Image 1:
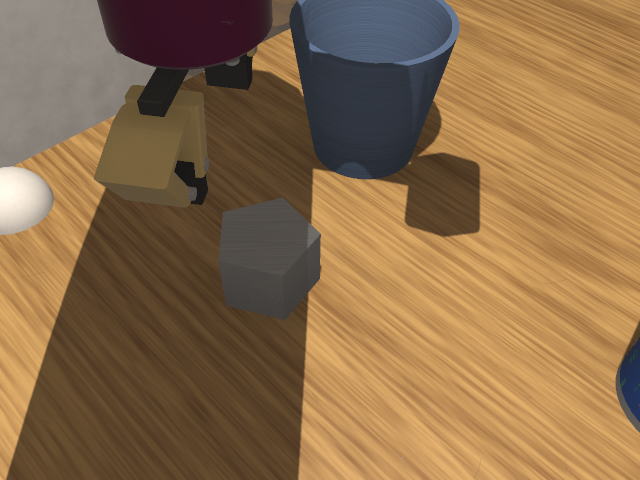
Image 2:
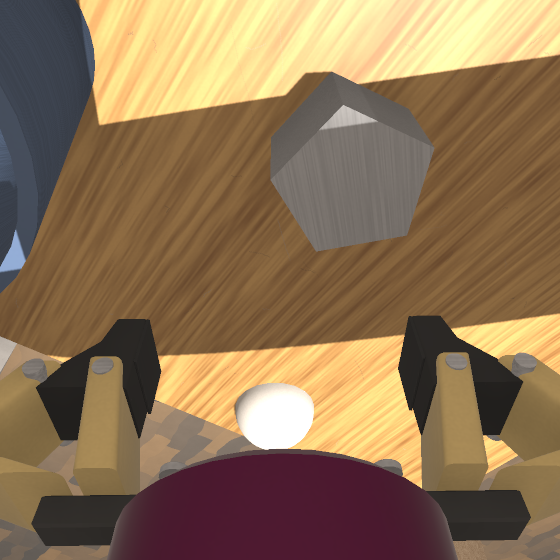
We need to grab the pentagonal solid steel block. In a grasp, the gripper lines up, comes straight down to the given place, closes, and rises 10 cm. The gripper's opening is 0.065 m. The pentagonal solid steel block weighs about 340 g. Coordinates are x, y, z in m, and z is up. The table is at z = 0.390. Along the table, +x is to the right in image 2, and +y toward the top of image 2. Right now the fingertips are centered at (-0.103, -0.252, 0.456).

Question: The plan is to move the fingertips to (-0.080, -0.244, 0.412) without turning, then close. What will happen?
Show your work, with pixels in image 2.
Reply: Open fingertips: (249, 230) and (449, 228)
Their height above the table: 0.022 m
Way in: clear.
The fingers overlap it by 0.010 m from their tips.
Width at the pads: 0.034 m
Once gripped, the pads press on it about 20° from head-on.
Weight: about 340 g
Center of mass: (347, 164), 0.016 m horizontally from the middle of where it's gripped
The pads can hold that.
Answer: It's held firmly, and lifts cleanly.
